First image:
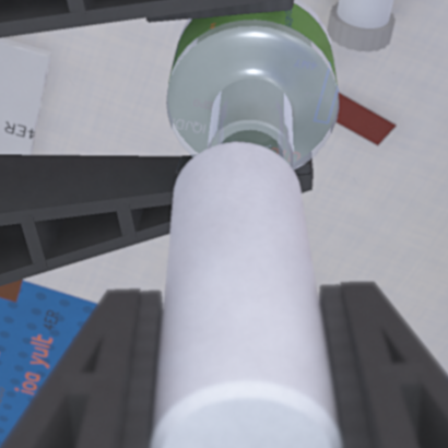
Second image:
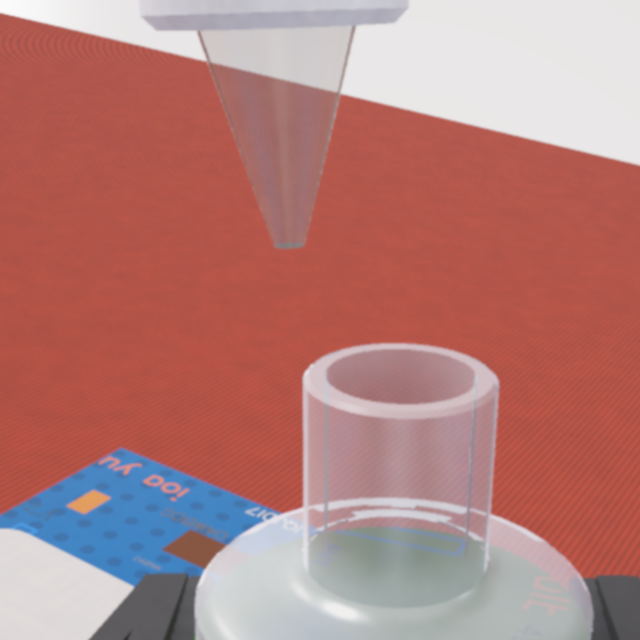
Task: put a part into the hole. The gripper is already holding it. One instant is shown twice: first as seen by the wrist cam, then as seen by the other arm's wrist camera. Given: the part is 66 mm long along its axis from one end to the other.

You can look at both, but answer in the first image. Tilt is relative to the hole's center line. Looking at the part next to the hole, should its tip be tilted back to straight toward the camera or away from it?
Its tip should be tilted back toward the camera.

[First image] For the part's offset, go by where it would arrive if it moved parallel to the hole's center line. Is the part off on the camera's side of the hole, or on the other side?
the camera's side

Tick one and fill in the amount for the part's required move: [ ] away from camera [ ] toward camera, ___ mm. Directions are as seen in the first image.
Away from camera, 8 mm

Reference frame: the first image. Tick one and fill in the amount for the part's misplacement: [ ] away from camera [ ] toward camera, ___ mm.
Toward camera, 8 mm

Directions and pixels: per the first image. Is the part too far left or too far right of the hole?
left

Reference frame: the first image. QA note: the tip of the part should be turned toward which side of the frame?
Right

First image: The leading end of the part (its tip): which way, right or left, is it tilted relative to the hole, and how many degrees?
Left, 3°
